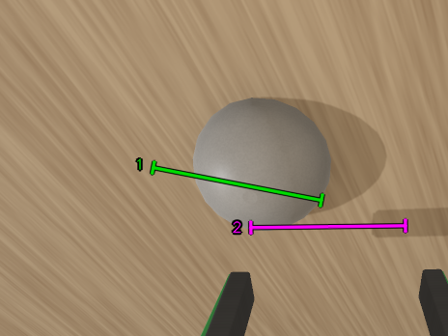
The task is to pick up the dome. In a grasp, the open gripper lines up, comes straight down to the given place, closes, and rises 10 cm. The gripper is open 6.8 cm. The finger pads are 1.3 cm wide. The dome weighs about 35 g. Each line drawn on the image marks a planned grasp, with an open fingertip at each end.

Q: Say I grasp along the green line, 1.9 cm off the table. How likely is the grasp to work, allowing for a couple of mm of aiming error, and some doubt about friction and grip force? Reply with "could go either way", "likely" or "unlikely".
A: unlikely
